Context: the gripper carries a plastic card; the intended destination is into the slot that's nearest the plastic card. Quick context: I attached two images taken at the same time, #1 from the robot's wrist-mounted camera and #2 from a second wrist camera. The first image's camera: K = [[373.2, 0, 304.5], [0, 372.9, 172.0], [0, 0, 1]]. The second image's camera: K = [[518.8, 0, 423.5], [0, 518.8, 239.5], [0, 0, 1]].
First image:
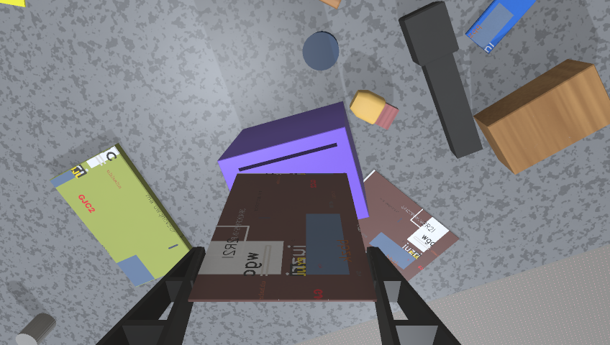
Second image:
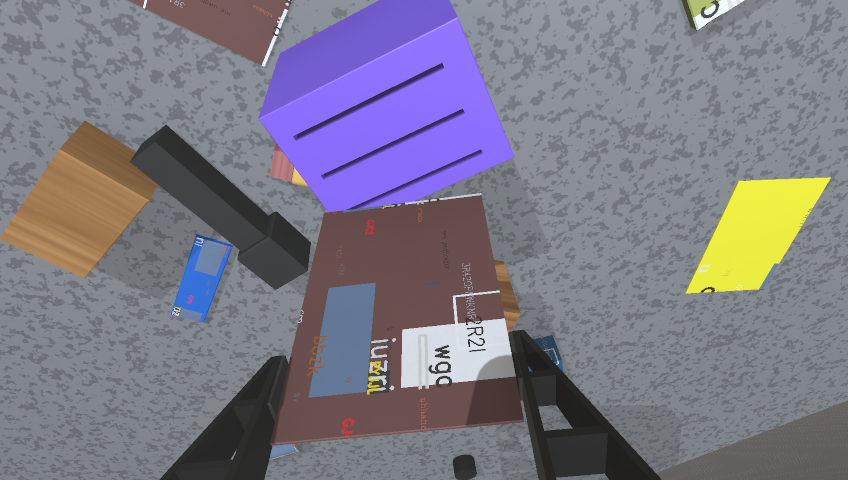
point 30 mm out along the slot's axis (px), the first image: [278, 180]
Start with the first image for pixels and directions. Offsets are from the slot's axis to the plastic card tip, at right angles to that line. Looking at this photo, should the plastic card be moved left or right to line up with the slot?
It should be moved left.
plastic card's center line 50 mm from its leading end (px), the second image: [398, 309]
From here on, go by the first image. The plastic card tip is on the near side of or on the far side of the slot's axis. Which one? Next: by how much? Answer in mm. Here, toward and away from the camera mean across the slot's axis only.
far side, 1.1 mm
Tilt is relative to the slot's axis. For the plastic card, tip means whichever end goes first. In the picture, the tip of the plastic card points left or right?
left
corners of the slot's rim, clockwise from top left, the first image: [238, 168], [335, 142], [336, 146], [240, 171]
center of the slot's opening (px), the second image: [412, 182]
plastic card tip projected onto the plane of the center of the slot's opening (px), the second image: [399, 179]
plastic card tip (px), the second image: [402, 203]
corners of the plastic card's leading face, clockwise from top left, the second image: [328, 212], [477, 193], [477, 195], [328, 214]
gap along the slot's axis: 15.7 mm
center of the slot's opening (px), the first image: [286, 157]
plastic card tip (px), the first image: [292, 173]
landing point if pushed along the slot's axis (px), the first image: [295, 162]
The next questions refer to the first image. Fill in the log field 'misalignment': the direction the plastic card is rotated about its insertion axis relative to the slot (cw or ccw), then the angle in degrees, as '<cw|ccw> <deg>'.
cw 17
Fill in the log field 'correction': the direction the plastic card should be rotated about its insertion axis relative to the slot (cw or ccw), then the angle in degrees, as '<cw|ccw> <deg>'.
ccw 17
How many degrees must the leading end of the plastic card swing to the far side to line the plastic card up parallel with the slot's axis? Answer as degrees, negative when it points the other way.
1
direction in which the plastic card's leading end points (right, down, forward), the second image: [-0.02, -0.62, 0.79]
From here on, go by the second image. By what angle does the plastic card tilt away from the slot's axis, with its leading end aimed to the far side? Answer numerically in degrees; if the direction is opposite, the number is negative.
2
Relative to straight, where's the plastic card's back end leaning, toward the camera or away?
It's leaning toward the camera.
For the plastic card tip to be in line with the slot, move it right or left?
right
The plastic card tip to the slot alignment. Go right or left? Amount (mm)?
right, 4.7 mm
